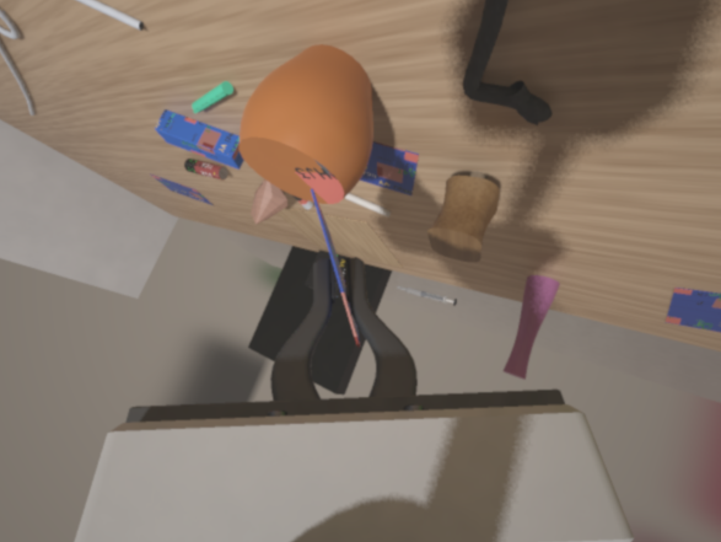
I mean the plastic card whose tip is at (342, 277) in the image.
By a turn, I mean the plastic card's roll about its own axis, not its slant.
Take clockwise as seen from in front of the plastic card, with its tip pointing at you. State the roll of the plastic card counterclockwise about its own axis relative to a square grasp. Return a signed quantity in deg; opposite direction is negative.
-14
